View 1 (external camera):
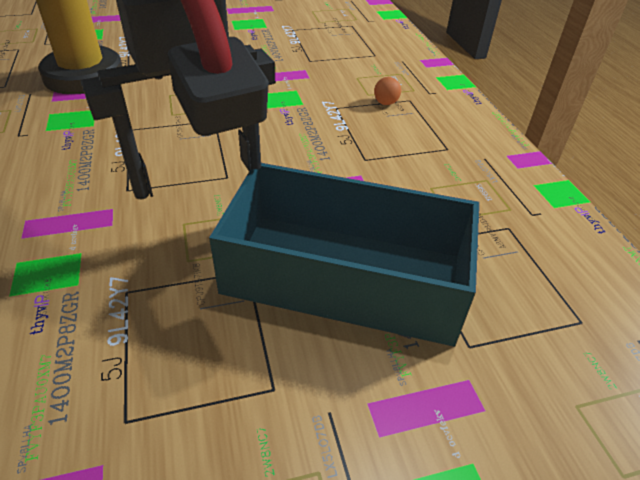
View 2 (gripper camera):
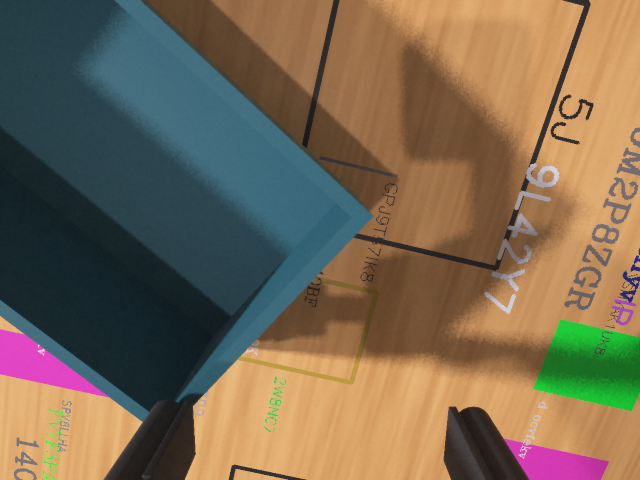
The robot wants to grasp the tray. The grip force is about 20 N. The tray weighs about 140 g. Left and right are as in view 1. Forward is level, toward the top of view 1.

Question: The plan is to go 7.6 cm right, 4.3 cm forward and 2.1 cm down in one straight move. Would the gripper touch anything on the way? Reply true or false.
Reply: true
